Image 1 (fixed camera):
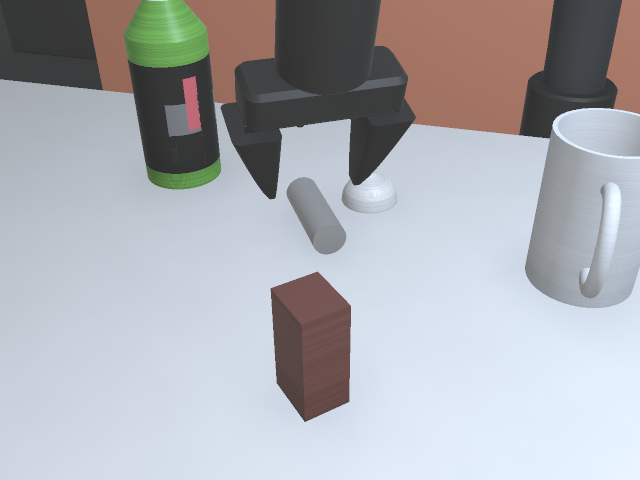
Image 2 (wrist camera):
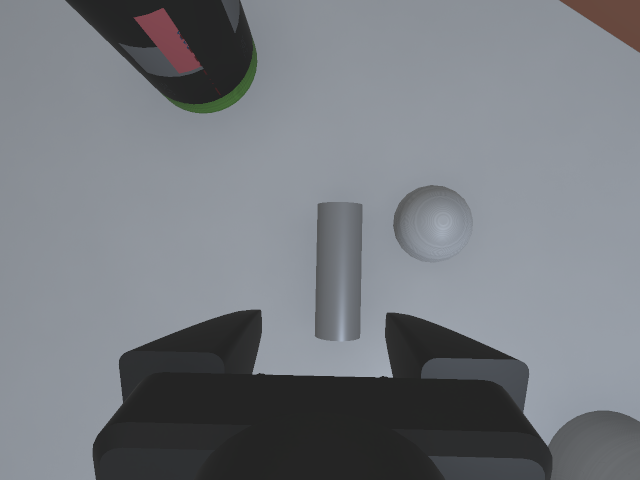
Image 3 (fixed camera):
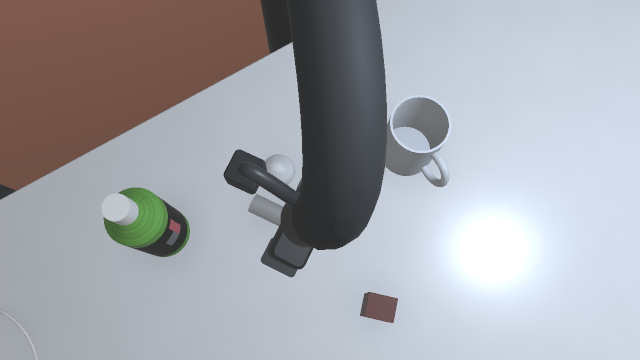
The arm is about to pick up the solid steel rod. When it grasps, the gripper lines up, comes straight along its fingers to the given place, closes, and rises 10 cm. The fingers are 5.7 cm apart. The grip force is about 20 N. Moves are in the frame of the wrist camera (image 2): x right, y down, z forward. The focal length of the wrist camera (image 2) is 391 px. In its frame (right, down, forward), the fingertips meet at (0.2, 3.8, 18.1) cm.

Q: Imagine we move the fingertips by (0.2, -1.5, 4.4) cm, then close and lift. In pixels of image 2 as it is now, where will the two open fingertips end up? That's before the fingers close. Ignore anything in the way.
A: (275, 278) and (375, 280)

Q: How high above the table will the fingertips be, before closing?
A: 0.7 cm

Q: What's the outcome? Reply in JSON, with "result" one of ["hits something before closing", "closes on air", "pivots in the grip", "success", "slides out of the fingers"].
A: {"result": "success"}

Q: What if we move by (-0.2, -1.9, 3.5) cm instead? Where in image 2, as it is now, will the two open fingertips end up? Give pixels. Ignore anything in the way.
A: (266, 273) and (370, 276)

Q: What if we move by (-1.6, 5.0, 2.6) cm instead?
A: (239, 406) and (347, 409)

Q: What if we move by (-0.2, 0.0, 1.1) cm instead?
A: (261, 317) and (378, 319)

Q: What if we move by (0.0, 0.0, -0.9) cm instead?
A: (259, 325) and (389, 328)
